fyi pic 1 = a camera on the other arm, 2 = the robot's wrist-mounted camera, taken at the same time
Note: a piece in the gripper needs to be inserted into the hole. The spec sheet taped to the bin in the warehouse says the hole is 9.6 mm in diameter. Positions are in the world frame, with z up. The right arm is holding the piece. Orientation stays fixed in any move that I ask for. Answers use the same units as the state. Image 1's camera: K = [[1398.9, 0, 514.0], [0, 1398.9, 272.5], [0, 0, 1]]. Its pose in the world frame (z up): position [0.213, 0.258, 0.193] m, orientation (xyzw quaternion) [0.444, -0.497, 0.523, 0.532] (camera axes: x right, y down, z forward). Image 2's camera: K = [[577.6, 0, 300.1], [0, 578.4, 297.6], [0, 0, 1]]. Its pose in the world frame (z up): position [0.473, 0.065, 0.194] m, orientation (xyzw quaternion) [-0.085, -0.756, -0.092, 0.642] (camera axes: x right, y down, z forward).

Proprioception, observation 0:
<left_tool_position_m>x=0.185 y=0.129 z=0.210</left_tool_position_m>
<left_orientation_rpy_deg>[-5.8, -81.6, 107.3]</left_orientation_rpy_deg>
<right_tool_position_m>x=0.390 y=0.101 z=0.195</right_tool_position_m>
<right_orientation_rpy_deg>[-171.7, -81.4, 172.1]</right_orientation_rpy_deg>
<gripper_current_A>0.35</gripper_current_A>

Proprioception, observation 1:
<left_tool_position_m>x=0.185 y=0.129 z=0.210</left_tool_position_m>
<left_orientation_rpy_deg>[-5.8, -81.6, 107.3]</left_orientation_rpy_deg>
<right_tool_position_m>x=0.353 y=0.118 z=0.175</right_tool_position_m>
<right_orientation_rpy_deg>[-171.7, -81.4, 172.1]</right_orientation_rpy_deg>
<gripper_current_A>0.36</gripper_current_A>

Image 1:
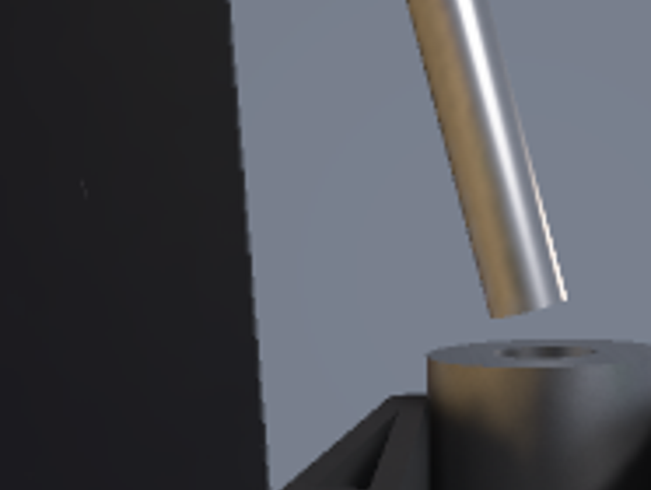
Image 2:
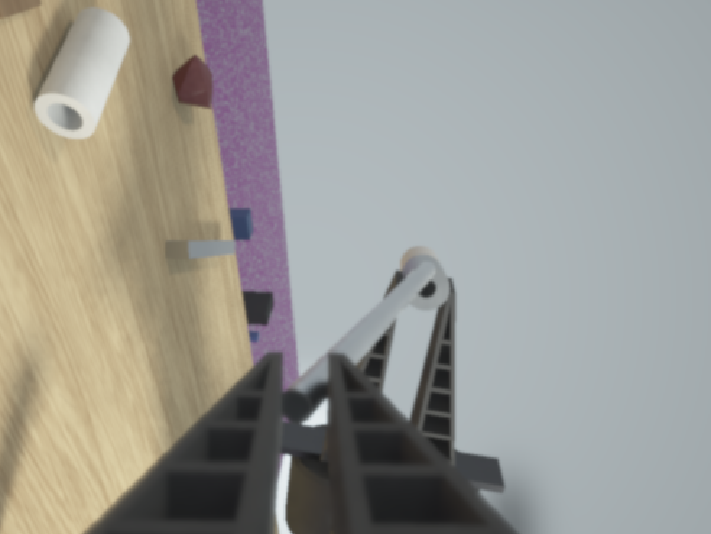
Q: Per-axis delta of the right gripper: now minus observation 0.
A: x=-0.037 y=0.017 z=-0.020
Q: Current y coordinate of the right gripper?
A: 0.118 m
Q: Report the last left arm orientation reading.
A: [-5.8, -81.6, 107.3]
